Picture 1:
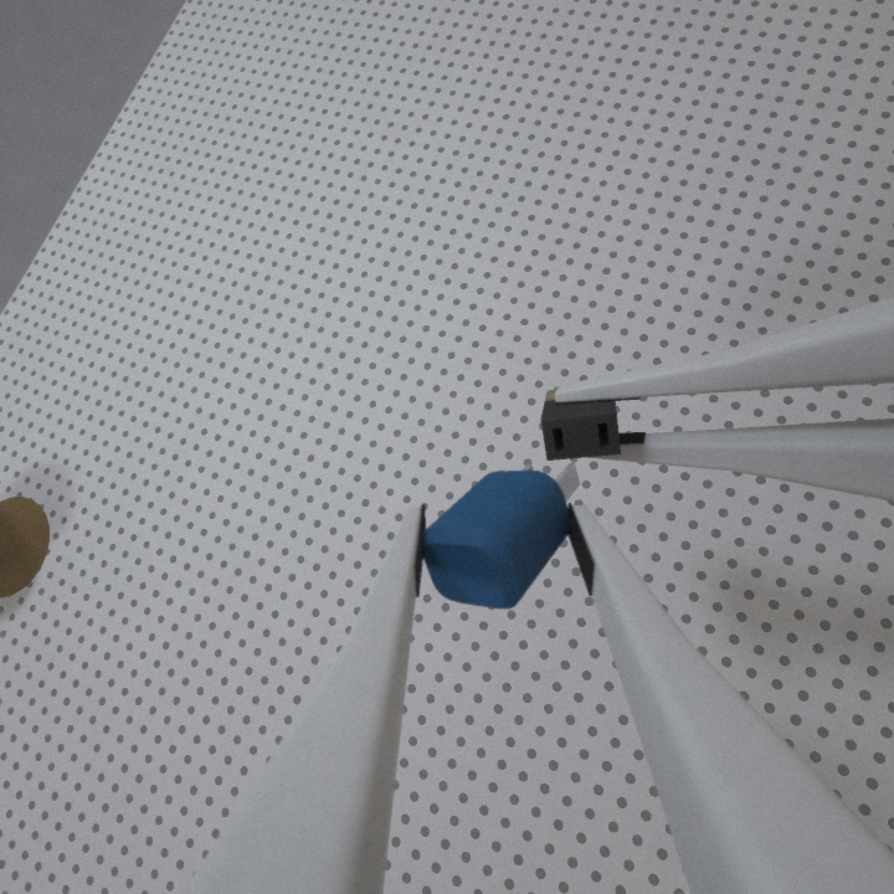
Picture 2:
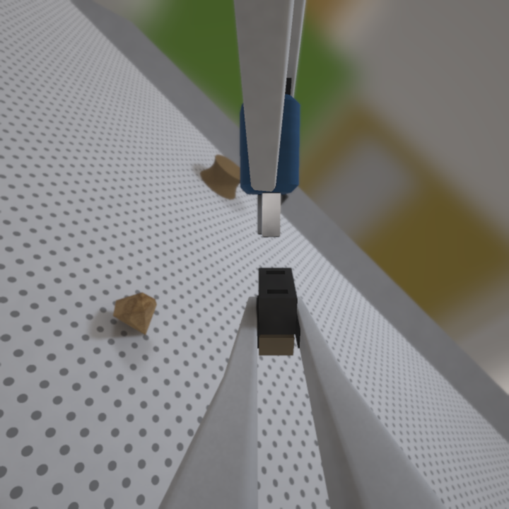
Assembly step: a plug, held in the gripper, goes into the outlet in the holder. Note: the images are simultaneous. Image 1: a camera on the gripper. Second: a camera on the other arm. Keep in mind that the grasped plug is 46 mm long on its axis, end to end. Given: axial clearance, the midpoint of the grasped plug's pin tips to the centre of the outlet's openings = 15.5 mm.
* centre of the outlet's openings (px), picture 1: x=580, y=437
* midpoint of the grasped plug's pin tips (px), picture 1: x=553, y=473
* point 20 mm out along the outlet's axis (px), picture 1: x=579, y=468
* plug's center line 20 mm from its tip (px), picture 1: x=519, y=510
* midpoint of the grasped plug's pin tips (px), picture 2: x=268, y=235
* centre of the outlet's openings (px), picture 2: x=276, y=281
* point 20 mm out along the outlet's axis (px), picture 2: x=278, y=232
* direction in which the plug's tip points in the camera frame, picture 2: [0.00, 0.99, 0.14]
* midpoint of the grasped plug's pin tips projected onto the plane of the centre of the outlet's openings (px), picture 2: x=267, y=271
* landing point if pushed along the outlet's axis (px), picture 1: x=556, y=450
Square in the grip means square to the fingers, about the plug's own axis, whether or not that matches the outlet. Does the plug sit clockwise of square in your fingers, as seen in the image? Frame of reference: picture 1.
No
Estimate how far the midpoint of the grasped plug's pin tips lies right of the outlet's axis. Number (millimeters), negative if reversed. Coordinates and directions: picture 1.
-6.5
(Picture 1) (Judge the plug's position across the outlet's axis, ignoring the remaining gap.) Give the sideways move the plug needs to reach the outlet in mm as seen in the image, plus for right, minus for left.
+6.5 mm
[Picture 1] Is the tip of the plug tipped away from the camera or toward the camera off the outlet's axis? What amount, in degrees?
toward, 4.3 deg
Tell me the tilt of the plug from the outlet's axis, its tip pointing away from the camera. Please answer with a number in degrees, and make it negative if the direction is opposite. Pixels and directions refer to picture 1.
-4.3
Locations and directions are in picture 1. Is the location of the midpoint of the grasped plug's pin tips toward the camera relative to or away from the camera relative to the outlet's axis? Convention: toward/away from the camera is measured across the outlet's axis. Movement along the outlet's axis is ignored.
away
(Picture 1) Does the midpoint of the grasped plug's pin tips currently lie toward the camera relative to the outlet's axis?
no
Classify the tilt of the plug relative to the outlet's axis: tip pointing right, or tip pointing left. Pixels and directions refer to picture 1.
right
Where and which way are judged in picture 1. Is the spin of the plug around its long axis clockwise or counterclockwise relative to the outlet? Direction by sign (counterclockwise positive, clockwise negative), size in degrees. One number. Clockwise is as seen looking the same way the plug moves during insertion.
7.3
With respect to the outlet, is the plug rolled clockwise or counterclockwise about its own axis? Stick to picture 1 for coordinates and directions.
counterclockwise
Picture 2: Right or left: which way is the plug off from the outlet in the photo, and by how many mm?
Left, 3.7 mm
